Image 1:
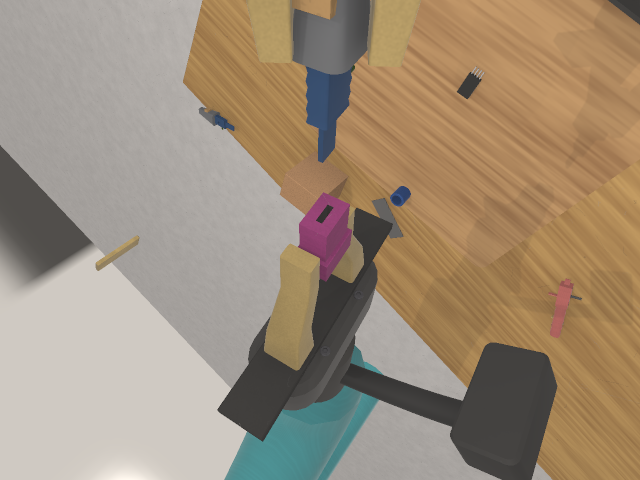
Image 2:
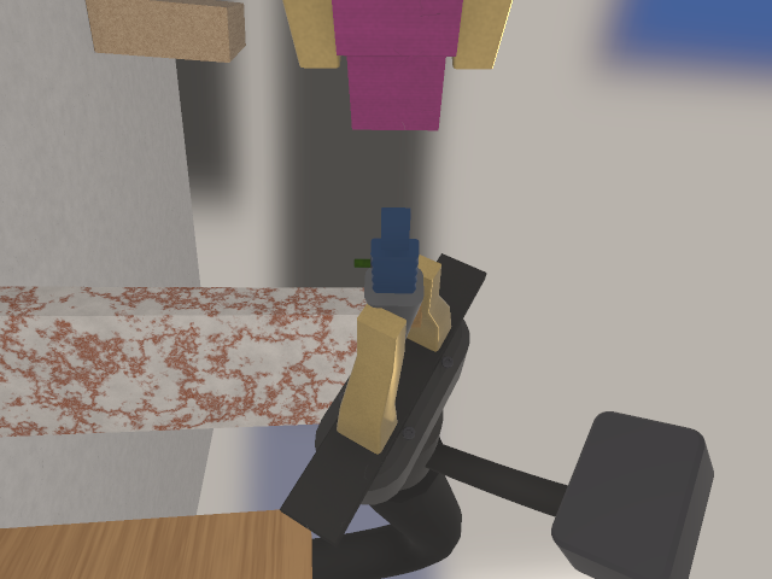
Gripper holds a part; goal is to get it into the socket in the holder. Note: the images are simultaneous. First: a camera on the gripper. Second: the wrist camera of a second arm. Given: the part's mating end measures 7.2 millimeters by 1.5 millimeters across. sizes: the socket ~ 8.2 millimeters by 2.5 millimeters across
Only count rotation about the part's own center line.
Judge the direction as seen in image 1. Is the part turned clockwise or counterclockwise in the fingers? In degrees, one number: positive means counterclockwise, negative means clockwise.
-28
